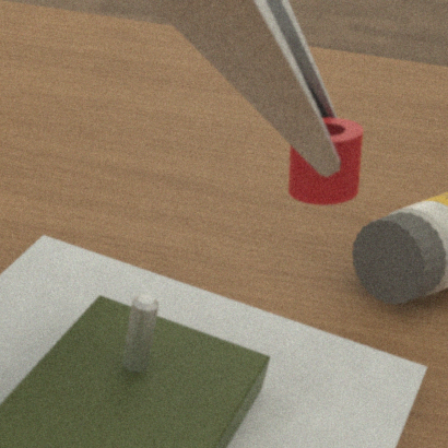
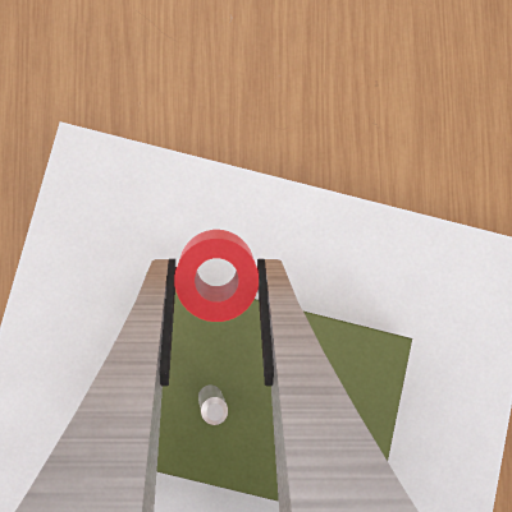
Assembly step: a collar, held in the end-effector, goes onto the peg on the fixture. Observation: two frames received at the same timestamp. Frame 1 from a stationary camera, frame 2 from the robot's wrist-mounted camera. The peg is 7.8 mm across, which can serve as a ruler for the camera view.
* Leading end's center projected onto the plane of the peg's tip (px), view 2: [207, 268]
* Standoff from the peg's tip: 42.9 mm
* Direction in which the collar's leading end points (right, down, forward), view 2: [0.00, -0.05, 1.00]
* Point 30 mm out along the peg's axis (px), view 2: [222, 435]

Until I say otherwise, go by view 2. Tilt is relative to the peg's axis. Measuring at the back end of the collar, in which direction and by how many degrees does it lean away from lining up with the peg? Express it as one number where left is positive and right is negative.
+3°

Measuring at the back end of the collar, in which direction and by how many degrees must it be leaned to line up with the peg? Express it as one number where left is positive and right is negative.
-3°
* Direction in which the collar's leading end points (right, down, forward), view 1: [0.11, 0.86, 0.51]
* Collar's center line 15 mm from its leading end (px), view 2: [216, 278]

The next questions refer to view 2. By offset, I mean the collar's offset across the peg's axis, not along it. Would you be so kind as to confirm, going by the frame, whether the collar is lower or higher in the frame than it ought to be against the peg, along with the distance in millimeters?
Higher, 40.7 mm
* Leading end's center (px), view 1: [323, 191]
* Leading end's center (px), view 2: [216, 266]
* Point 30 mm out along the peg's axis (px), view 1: [161, 210]

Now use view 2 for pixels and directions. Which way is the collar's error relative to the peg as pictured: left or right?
Left

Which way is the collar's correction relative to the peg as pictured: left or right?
Right

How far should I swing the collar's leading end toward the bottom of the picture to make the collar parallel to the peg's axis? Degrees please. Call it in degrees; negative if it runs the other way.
10

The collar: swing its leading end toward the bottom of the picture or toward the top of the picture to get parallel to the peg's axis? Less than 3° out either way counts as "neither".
Down
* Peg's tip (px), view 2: [214, 411]
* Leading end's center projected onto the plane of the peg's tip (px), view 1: [287, 323]
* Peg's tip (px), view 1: [146, 298]
